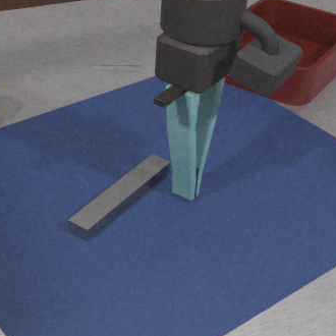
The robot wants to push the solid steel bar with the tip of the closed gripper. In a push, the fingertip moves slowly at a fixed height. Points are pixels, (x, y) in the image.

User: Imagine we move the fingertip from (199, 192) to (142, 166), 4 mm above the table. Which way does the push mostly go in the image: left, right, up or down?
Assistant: left

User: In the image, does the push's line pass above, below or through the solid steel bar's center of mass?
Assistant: Above it

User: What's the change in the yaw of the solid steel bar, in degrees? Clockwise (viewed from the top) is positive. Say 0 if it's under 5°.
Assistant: -25
